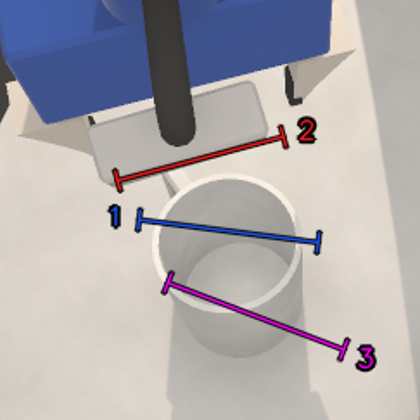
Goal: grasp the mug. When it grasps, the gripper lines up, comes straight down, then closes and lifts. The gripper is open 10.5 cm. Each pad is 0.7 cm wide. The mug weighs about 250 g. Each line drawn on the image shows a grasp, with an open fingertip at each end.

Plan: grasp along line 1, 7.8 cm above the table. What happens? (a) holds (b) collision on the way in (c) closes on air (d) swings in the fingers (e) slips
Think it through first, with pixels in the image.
Open fingertips: (139, 219) and (318, 242)
Way in: clear.
The fingers overlap it by 2.4 cm from their tips.
Width at the pads: 7.7 cm
Once gripped, the pads press on it about 20° from head-on.
Weight: about 250 g
Center of mass: (230, 267), 1.1 cm horizontally from the middle of where it's gripped
The pads can hold that.
Answer: a
